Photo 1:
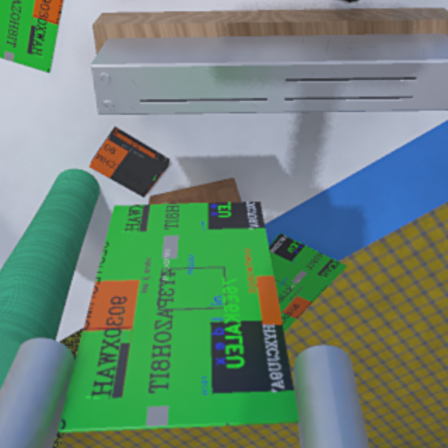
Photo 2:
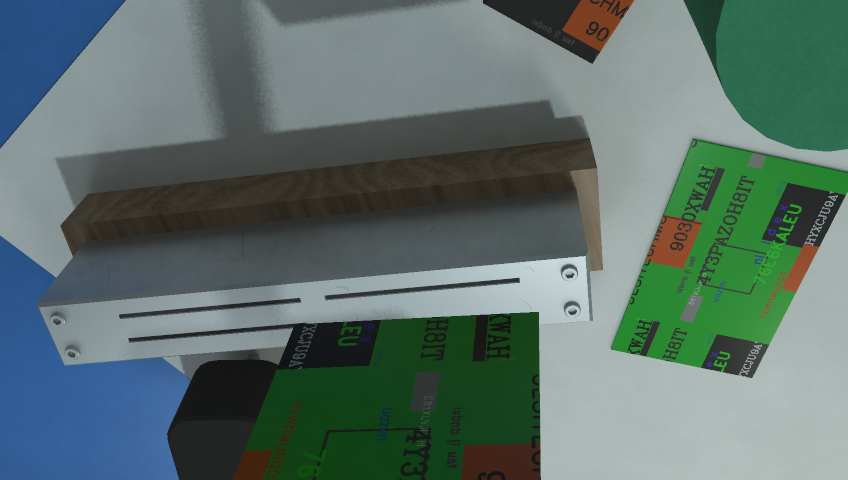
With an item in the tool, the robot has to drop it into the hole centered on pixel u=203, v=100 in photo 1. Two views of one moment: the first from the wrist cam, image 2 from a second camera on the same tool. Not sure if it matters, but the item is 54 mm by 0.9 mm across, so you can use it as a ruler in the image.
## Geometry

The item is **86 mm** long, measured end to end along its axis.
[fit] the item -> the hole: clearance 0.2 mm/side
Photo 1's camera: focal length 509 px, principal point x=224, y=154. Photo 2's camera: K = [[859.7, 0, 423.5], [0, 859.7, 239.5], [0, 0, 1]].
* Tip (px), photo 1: x=187, y=204
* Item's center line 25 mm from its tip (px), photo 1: x=186, y=248
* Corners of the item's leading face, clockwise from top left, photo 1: x=118, y=204, x=256, y=201, x=256, y=203, x=118, y=206
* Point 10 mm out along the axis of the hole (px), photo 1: x=202, y=110
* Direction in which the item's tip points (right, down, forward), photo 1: [-0.04, -0.50, 0.87]
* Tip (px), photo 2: x=414, y=319
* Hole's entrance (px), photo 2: x=420, y=289
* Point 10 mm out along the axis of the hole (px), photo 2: x=418, y=309
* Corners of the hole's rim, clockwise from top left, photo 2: x=328, y=295, x=514, y=278, x=515, y=282, x=329, y=299
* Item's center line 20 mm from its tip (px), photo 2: x=402, y=378
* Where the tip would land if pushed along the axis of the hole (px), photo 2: x=427, y=219
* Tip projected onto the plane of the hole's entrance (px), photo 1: x=194, y=145
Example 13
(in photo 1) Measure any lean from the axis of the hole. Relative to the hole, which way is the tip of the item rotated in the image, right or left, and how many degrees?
Left, 2 degrees
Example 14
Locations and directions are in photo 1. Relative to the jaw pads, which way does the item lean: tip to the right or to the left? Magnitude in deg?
4° left
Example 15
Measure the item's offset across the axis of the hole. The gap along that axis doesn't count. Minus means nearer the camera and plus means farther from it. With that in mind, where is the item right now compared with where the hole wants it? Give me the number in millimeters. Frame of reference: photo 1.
+22.1 mm
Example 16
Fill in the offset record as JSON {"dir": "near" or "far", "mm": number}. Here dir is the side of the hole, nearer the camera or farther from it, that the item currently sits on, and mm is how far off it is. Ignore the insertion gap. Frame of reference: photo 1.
{"dir": "far", "mm": 22.1}
